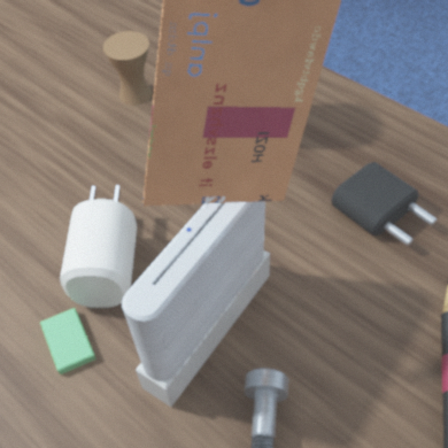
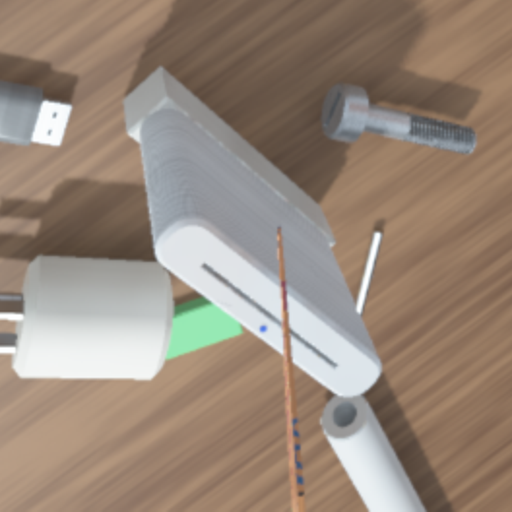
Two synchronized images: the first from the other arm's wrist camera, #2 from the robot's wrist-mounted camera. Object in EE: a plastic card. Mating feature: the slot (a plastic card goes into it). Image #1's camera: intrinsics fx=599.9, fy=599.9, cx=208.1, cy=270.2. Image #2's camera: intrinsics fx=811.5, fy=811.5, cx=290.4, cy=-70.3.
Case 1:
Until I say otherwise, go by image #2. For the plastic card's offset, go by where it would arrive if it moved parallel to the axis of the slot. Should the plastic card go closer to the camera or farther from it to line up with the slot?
Farther

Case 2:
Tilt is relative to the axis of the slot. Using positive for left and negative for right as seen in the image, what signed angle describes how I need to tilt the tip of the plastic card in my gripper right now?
7°

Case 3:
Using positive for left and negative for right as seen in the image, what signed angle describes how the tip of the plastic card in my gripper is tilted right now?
-7°

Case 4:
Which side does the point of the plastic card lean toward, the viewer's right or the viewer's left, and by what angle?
The viewer's right, 7°

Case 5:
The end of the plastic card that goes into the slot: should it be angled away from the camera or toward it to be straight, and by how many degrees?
Toward the camera, 18°

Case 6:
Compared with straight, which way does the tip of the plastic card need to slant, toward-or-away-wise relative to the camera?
Toward the camera

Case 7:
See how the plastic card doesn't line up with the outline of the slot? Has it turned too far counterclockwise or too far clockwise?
clockwise
